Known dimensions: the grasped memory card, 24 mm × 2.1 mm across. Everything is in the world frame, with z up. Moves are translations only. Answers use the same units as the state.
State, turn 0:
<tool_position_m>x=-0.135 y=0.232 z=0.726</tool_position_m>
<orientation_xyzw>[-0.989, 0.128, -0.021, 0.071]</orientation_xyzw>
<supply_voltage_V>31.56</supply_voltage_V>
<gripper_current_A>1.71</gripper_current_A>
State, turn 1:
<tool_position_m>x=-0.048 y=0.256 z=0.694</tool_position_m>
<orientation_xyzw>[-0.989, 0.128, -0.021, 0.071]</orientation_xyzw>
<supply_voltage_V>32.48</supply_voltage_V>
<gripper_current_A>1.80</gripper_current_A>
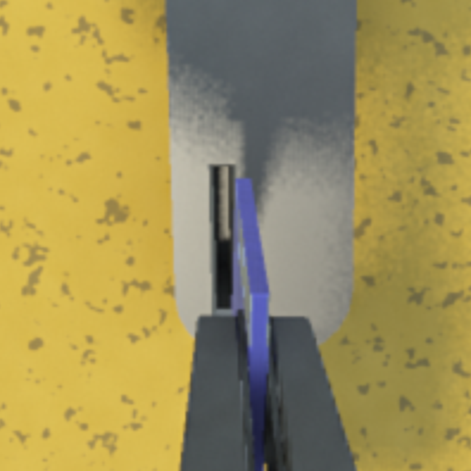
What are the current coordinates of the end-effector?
x=-0.048 y=0.256 z=0.694
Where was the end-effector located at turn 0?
x=-0.135 y=0.232 z=0.726
